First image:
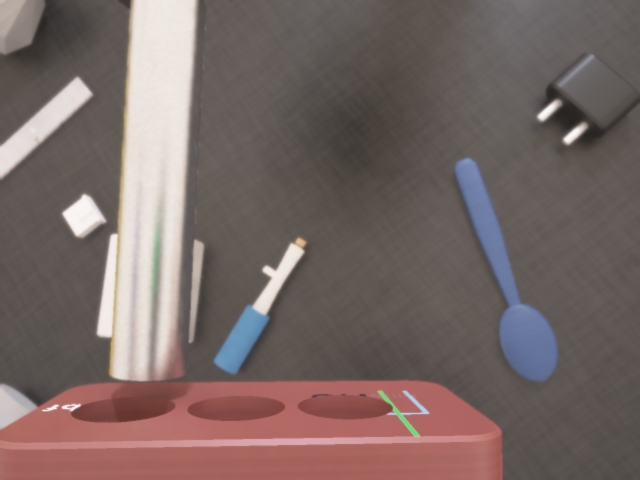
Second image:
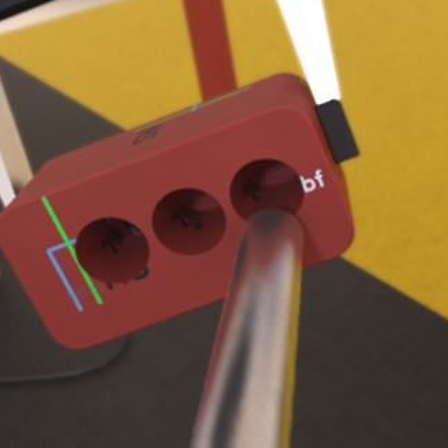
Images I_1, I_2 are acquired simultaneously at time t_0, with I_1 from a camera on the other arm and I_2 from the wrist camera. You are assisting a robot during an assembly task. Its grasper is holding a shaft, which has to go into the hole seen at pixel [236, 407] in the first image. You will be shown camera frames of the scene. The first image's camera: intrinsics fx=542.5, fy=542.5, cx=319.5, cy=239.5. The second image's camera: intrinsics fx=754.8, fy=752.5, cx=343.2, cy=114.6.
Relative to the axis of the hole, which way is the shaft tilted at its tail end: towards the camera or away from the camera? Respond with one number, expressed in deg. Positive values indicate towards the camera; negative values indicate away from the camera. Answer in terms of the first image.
1.1
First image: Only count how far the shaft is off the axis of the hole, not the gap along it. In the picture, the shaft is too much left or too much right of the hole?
Too much left
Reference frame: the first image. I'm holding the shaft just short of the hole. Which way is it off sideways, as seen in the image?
Left.
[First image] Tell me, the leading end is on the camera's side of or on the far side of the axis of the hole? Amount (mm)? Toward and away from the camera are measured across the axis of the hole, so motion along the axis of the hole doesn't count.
far side, 12.8 mm
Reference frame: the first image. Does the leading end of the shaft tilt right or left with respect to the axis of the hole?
left
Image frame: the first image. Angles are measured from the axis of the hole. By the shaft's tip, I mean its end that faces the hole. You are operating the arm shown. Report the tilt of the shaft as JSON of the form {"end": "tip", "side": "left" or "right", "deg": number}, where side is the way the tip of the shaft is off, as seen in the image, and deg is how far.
{"end": "tip", "side": "left", "deg": 1.7}
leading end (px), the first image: (149, 372)
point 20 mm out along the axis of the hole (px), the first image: (238, 308)
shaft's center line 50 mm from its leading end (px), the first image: (161, 145)
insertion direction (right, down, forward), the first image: [-0.01, 1.00, -0.05]
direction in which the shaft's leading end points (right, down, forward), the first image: [-0.04, 1.00, -0.04]
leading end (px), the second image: (272, 237)
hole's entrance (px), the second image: (189, 222)
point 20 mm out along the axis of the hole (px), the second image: (177, 257)
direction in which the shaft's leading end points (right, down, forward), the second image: [-0.02, -0.29, 0.96]
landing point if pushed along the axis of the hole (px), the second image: (272, 228)
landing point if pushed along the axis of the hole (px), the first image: (148, 396)
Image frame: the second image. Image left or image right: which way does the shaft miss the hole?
Image right
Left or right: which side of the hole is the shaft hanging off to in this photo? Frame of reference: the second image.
right
